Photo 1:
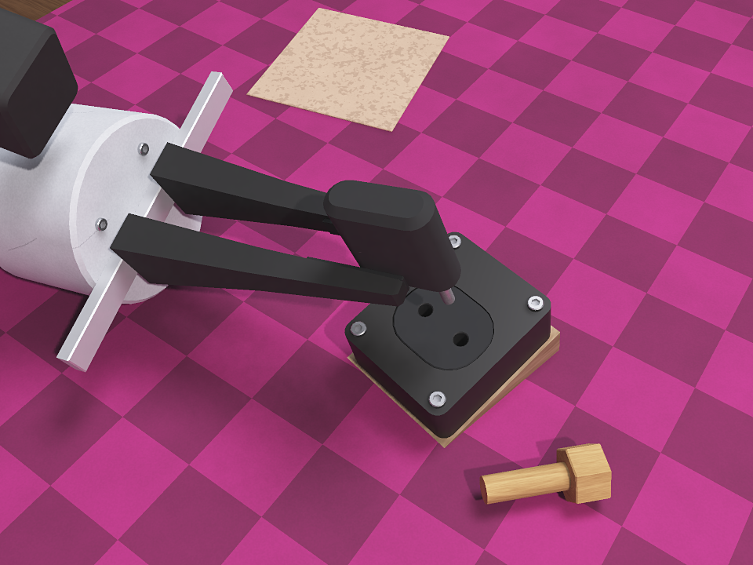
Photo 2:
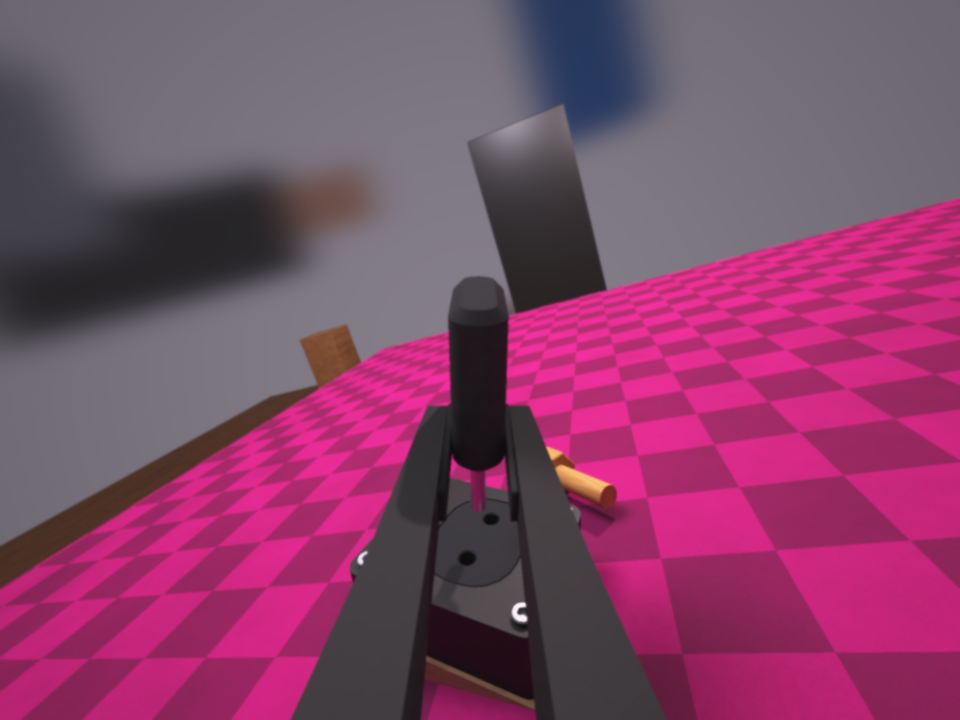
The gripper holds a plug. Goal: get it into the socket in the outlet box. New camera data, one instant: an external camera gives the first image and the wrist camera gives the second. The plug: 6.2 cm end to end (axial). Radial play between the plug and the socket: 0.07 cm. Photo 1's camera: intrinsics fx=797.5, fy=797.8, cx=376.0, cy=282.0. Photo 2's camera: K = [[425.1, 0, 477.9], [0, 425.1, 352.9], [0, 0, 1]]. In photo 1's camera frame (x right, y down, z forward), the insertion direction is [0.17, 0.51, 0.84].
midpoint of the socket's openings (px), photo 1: [442, 324]
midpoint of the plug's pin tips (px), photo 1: [424, 294]
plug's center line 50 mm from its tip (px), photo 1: [386, 221]
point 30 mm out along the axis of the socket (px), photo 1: [433, 284]
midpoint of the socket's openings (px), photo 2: [479, 537]
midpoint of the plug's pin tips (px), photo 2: [478, 485]
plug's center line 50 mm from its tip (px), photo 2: [478, 336]
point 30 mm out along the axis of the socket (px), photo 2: [471, 460]
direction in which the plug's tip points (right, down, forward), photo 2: [0.00, 0.91, 0.41]
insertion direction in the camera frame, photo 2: [0.09, 0.94, 0.32]
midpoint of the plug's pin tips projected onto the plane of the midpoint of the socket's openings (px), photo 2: [484, 545]
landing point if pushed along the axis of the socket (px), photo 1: [431, 325]

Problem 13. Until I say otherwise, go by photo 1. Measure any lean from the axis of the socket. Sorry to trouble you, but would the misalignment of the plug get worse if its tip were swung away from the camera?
Yes

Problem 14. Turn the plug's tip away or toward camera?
toward

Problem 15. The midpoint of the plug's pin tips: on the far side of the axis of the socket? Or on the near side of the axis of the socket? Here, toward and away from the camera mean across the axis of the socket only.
far side

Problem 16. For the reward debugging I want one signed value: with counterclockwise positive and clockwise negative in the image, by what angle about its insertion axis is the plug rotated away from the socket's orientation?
25°

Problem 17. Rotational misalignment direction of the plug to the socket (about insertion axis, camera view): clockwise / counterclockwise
counterclockwise

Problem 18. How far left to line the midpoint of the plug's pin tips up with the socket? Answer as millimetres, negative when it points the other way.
-4

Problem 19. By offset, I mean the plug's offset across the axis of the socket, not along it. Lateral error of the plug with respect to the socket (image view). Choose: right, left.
Left

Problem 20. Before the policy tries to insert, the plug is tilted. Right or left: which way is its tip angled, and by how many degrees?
Right, 7 degrees

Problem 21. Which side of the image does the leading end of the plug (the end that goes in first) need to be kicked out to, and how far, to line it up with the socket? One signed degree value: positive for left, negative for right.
7°

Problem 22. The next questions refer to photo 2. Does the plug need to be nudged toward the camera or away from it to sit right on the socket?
Away from it
